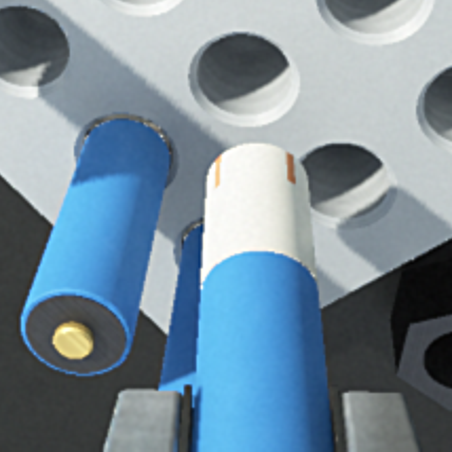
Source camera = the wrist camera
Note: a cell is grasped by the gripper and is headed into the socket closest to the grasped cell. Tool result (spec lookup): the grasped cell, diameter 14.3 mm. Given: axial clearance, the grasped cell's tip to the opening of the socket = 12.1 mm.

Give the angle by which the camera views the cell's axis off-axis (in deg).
43
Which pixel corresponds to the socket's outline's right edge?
(291, 85)
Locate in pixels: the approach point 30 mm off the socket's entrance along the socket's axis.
(227, 236)
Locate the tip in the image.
(257, 182)
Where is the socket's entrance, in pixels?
(243, 80)
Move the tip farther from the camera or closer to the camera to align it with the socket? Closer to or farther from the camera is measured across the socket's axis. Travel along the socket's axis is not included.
Closer
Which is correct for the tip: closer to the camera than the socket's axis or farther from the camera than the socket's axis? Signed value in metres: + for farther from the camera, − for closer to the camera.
+0.0080
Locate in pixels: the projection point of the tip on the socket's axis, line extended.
(238, 133)
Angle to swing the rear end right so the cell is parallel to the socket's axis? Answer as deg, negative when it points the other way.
-4
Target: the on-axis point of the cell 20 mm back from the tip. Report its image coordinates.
(259, 309)
